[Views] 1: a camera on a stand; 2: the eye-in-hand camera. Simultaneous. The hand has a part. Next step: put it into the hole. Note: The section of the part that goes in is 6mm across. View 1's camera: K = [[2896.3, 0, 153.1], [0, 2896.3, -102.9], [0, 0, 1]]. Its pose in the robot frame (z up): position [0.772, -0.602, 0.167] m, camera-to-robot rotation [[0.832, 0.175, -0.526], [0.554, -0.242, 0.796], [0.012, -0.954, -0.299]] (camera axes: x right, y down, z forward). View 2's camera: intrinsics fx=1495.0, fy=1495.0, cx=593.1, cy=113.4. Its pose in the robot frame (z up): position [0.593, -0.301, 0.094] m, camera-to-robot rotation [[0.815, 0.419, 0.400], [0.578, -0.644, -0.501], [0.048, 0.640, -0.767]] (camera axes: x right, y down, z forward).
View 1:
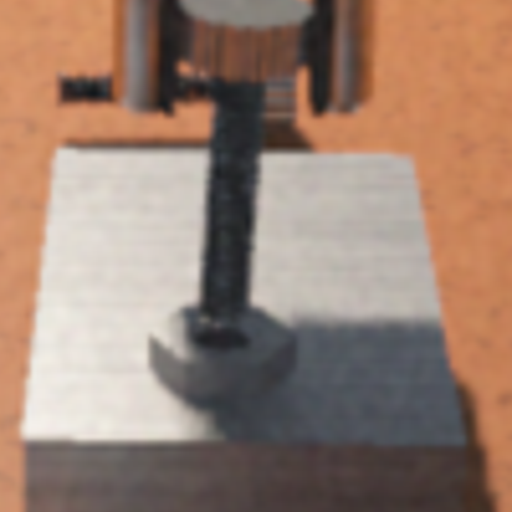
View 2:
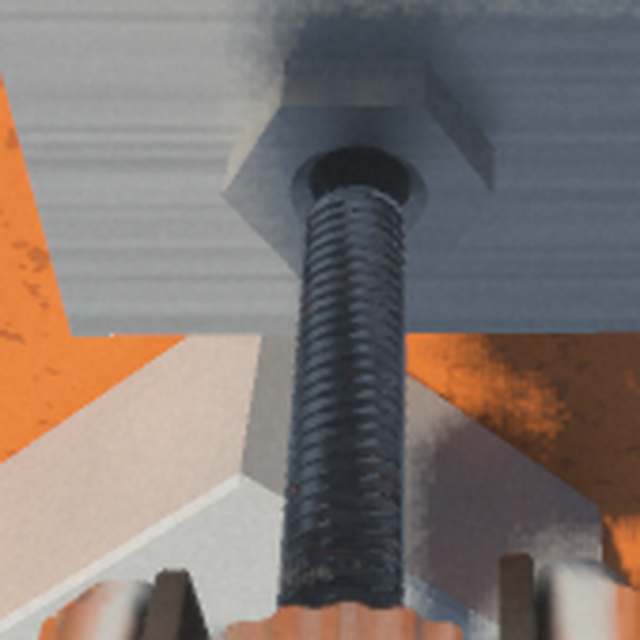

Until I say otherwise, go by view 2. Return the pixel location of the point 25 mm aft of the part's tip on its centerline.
(341, 592)

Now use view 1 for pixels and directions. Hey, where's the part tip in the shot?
(223, 315)

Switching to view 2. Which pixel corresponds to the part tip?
(356, 220)

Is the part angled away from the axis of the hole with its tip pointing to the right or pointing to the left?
Left

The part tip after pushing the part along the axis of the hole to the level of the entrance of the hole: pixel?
(359, 196)

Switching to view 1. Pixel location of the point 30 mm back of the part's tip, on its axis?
(241, 57)

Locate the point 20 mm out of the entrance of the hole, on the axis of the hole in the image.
(226, 162)

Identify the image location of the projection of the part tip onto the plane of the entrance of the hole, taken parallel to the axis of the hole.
(222, 332)

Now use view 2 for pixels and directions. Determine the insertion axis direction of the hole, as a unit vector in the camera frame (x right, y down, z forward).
[-0.05, -0.64, 0.77]

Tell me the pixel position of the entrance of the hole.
(359, 195)

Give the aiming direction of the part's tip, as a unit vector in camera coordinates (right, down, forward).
[-0.09, -0.64, 0.76]

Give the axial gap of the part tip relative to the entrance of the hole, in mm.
2.1 mm

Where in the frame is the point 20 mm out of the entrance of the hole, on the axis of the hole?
(330, 468)

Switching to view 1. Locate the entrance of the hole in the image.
(222, 332)
